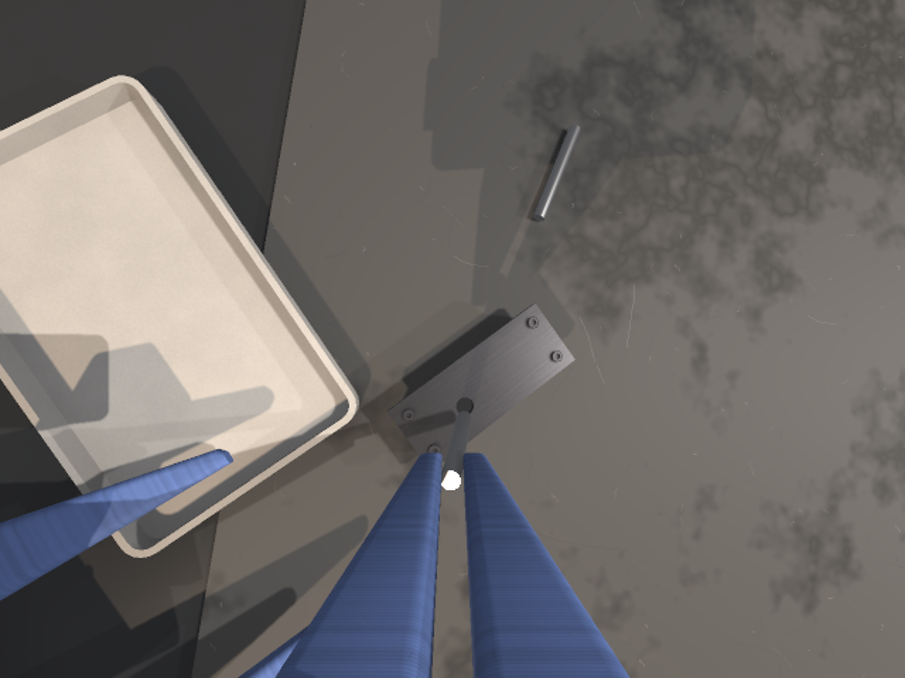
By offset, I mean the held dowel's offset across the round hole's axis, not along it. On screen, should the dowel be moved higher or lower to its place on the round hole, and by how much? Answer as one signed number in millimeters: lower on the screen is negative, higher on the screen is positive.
+3.5 mm
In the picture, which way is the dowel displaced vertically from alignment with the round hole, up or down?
Down
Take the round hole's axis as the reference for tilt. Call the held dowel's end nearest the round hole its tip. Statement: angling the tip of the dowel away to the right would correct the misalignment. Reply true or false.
false
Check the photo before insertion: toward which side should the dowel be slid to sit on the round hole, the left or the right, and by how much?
The right, 1.3 mm
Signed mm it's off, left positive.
1.3 mm
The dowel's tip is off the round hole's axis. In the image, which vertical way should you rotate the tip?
Down
